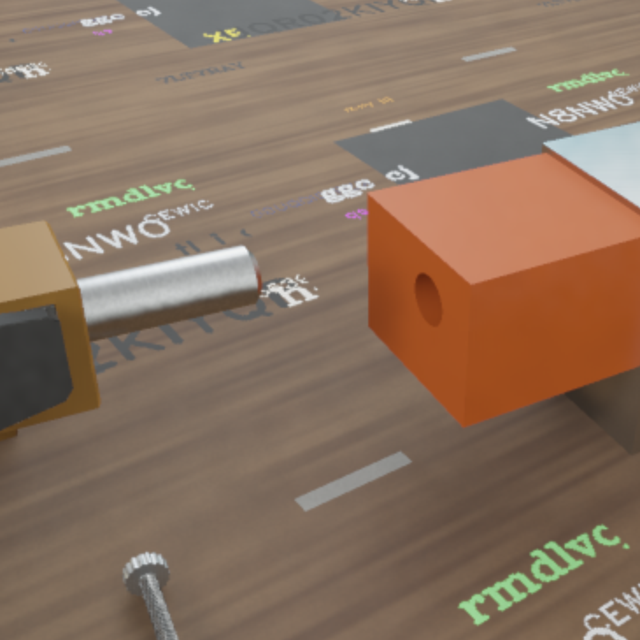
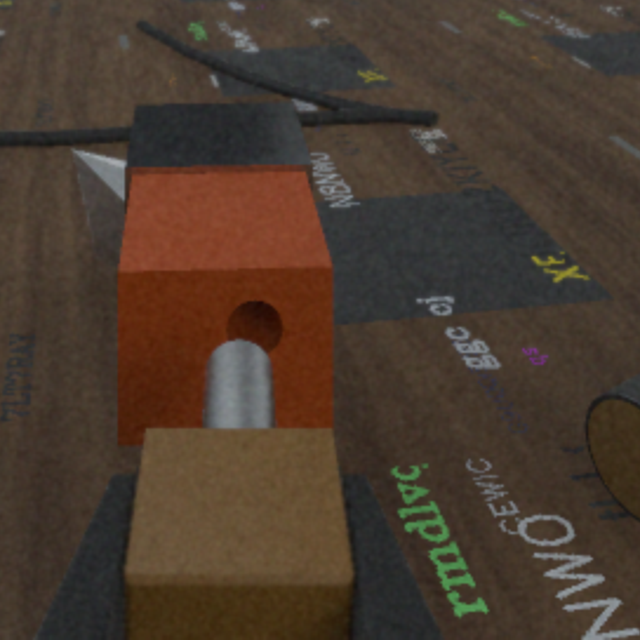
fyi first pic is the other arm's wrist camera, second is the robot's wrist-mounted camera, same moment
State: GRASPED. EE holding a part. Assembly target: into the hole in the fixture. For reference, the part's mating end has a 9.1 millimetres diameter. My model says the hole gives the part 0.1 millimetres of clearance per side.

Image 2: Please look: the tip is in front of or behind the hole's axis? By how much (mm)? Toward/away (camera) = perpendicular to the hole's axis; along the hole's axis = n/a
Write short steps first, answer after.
Image 2: tip at (239, 369), hole at (254, 329)
Image 1: tip at (254, 273), hole at (428, 299)
Let g be the gap along the axis, d the offset away from image 2's camera, and s the offset to the right in image 2
s ≈ -2.9 mm
In image 2 it looks 4.5 mm out along the axis: 0.49 g + 0.87 d + 0.01 s = 4.5
In image 1 it looks 24.5 mm out along the axis: 0.9 g + 0.22 d - 0.37 s = 24.5
Solving: g = 28.7 mm, d = -11.0 mm
=> in front, 11.0 mm

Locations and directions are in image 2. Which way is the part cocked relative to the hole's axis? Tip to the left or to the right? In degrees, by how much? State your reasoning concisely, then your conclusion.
Tip at (239, 369)
30 mm back along its center line: (239, 543)
If it were straight, that would be at (253, 543)
The difference has a component of 14.2 px to the left
At about 9.62 px/mm, that's 14.2 / 9.62 = 1.5 mm
Its rear end leans asin(1.5 / 30) = 3° that way, so its tip points to the right
=> right, 3°

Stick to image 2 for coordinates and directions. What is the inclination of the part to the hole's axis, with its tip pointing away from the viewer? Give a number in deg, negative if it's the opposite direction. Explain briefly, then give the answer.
Tip at (239, 369)
30 mm back along its center line: (239, 543)
If it were straight, that would be at (253, 543)
The difference has a component of 1.4 px toward the viewer
At about 9.55 px/mm, that's 1.4 / 9.55 = 0.1 mm
Its rear end leans asin(0.1 / 30) = 0° that way
=> 0
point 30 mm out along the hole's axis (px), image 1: (261, 347)
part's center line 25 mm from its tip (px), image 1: (86, 310)
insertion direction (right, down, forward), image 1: [0.84, -0.27, 0.47]
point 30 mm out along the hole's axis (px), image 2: (269, 455)
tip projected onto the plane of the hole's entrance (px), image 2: (230, 263)
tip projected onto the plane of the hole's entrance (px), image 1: (417, 233)

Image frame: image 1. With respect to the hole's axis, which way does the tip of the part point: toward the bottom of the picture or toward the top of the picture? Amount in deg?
down, 2°

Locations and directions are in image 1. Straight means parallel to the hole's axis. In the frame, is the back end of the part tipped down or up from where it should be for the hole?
up
